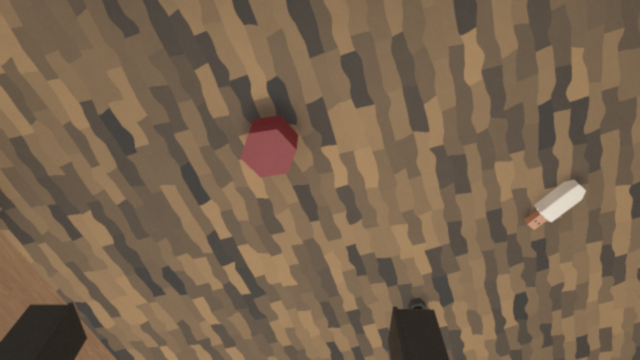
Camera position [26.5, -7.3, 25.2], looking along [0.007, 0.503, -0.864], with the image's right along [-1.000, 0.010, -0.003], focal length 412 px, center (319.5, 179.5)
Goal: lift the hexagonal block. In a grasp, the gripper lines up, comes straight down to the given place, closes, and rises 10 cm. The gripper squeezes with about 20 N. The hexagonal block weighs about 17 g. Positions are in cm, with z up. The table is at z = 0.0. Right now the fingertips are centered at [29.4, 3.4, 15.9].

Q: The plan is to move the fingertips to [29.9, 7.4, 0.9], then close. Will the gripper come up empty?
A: Yes.

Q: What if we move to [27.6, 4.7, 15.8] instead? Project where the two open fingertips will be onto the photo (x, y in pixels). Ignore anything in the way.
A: [144, 343] and [437, 347]
